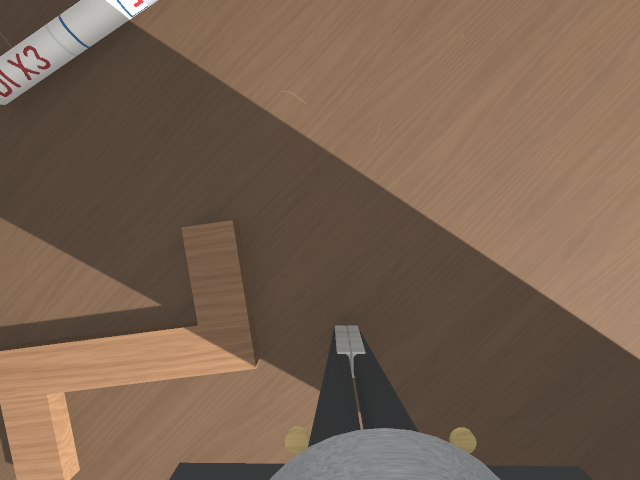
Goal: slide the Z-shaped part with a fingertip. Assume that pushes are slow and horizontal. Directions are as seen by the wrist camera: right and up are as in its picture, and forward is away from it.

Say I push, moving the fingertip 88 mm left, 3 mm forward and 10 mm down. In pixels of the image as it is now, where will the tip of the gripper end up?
(197, 349)

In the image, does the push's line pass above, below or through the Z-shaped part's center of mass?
Through it

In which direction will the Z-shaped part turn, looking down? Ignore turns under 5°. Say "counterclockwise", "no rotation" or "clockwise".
no rotation

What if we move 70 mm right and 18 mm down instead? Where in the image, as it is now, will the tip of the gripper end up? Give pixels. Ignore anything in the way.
(466, 365)

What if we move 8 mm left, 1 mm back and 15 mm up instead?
(333, 309)
